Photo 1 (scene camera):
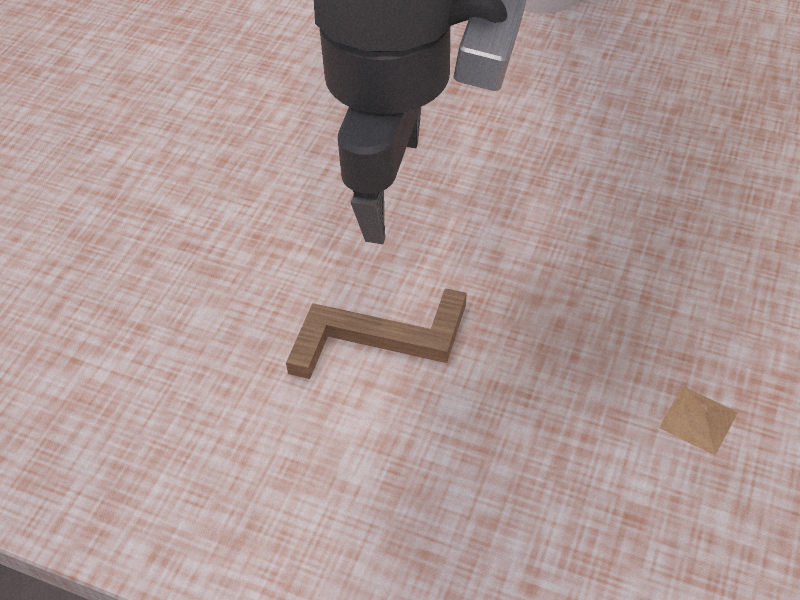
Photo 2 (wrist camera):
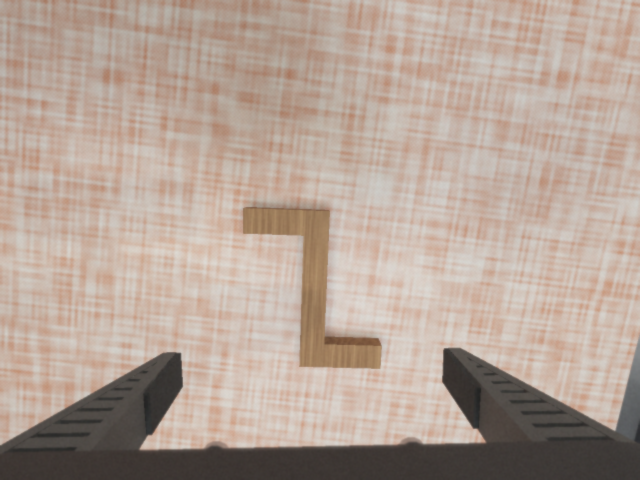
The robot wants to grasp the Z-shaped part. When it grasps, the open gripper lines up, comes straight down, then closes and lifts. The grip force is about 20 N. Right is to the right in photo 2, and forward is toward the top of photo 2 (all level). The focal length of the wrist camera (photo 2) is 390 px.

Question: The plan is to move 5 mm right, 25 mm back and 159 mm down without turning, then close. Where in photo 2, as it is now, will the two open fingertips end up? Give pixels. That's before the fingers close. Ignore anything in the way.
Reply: [261, 299] and [375, 298]

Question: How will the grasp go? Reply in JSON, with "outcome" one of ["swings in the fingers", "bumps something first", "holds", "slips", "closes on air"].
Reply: {"outcome": "holds"}

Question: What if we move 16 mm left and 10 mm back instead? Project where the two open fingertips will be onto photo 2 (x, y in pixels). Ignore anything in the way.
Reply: [134, 399] and [392, 395]

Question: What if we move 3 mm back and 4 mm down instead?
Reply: [187, 373] and [437, 368]

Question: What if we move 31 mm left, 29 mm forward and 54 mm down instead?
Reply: [148, 251] and [336, 249]

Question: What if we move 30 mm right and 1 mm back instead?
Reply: [275, 370] and [531, 365]

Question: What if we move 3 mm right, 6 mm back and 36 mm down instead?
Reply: [219, 342] and [420, 339]

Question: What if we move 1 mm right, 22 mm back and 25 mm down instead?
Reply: [208, 391] and [421, 387]

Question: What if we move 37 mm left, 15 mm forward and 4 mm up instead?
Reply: [55, 330] and [331, 326]
